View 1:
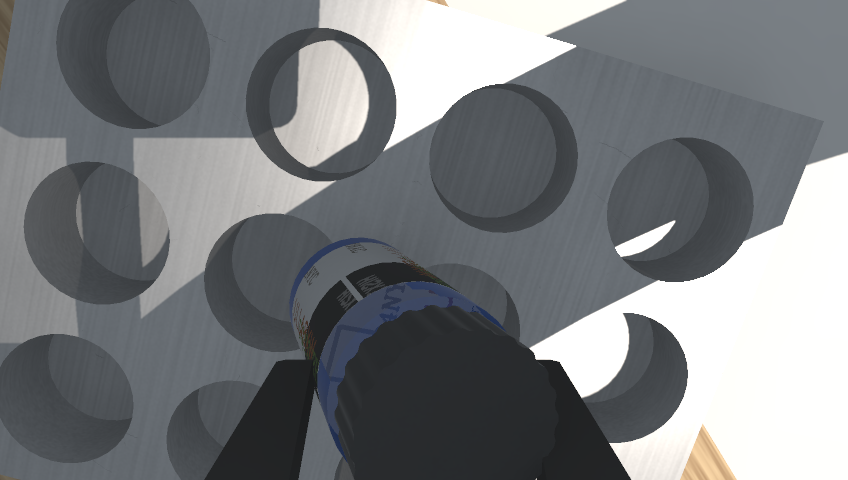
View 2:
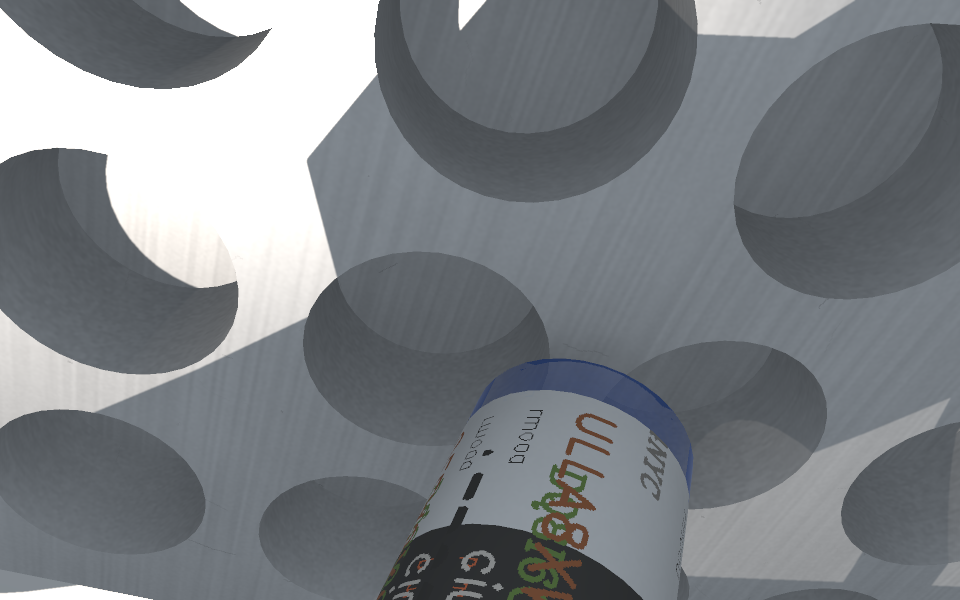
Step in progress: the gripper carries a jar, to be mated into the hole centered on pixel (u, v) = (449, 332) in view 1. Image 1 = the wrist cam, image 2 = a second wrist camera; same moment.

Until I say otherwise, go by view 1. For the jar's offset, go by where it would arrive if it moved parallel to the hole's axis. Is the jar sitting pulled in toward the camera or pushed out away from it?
Pulled in toward the camera, 8.2 mm.

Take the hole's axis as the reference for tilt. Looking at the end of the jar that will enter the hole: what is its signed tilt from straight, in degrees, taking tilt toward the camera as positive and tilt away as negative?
-2.1°

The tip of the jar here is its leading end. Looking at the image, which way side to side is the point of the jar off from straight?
Left

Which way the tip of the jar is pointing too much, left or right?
It points too much to the left.

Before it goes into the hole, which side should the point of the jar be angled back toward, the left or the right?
It should be angled back toward the right.

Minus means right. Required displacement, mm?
-24.5 mm

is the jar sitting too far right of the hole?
no

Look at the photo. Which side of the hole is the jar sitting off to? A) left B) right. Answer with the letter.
A
